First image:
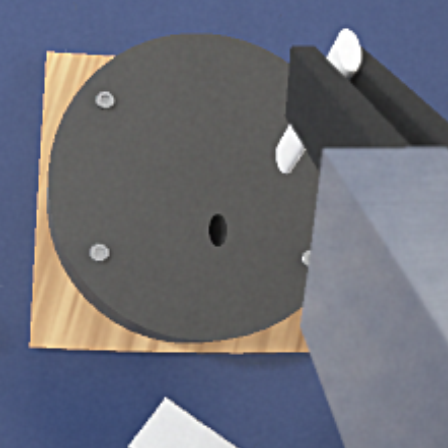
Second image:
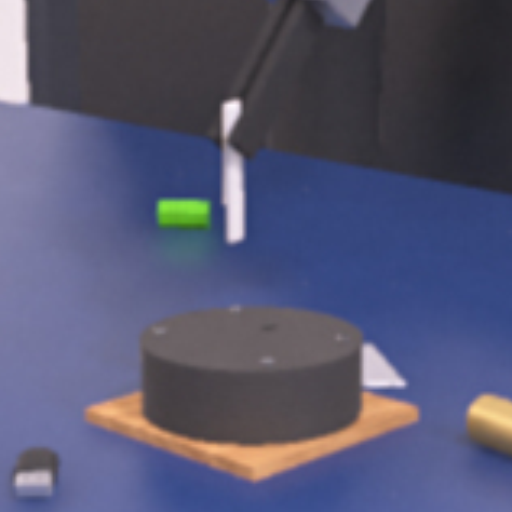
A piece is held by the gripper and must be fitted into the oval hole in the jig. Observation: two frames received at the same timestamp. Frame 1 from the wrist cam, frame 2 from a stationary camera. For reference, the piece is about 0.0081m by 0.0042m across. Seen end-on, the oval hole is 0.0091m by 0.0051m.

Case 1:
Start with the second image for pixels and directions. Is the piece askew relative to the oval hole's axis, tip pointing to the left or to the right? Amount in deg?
1° right
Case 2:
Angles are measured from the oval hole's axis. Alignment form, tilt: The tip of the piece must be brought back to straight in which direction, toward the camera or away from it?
The tip must be brought back 7° toward the camera.
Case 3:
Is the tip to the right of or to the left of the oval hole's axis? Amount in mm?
13.5 mm left
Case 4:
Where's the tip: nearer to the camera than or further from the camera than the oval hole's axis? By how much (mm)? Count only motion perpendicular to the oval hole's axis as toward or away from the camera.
2.6 mm nearer
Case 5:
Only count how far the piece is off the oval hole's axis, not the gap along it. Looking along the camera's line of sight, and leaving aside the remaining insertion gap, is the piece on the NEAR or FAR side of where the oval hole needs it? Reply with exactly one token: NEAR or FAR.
NEAR
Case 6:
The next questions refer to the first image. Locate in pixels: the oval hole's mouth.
[218, 230]
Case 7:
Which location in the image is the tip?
[284, 157]
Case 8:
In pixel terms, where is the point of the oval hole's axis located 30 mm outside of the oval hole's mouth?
[245, 209]
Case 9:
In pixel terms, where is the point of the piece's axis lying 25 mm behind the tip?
[310, 114]
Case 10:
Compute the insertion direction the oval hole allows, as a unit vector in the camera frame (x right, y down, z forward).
[-0.08, 0.35, 0.93]
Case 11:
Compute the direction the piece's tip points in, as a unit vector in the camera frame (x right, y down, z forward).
[-0.01, 0.45, 0.89]
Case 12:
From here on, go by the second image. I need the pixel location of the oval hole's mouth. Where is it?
[269, 327]
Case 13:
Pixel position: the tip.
[235, 238]
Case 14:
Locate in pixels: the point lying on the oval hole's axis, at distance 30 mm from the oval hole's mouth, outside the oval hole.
[269, 254]
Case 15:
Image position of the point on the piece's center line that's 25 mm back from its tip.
[233, 177]
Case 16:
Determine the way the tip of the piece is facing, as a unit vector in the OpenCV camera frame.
[0.04, 0.91, 0.41]
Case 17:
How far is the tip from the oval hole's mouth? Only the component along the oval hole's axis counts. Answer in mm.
37.1 mm
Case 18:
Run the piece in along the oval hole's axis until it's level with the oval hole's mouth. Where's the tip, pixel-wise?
[235, 329]
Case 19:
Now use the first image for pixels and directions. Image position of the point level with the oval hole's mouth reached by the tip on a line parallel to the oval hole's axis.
[246, 190]
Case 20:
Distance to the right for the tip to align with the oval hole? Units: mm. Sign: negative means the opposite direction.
-8.3
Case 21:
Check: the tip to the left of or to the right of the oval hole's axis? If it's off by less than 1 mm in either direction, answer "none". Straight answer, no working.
Right
